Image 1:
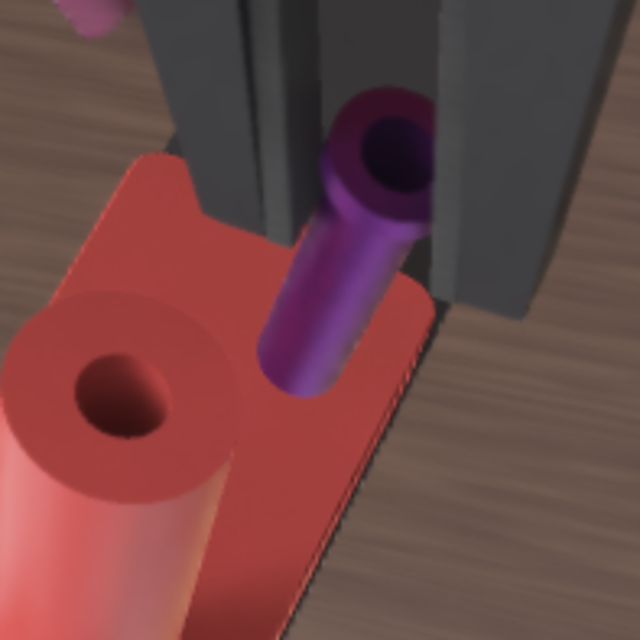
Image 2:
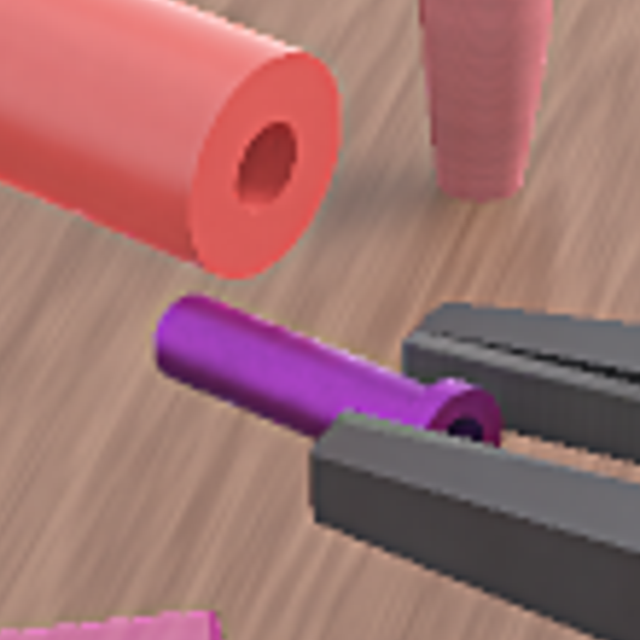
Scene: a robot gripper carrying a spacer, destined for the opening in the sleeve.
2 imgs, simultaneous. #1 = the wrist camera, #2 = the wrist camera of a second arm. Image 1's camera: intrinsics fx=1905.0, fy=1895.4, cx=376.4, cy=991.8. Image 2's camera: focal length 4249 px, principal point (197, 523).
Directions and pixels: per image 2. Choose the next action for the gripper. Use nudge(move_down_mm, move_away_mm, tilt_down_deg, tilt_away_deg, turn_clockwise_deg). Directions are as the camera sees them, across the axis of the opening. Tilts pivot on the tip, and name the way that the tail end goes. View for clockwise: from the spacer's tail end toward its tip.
nudge(-13.2, 1.8, 1, 8, 0)
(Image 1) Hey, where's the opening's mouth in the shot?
(122, 396)
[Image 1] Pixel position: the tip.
(300, 355)
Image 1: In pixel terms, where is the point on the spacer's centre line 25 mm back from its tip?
(395, 163)
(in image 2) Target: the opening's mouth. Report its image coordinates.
(266, 166)
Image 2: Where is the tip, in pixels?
(185, 336)
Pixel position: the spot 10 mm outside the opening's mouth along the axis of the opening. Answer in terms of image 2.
(378, 213)
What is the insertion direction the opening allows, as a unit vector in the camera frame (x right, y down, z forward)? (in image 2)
[-0.76, -0.36, 0.53]
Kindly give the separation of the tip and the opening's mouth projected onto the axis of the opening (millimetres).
0.6 mm
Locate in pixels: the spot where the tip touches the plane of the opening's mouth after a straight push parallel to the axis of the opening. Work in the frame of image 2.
(179, 333)
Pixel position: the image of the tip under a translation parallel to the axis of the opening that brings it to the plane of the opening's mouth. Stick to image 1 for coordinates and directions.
(298, 359)
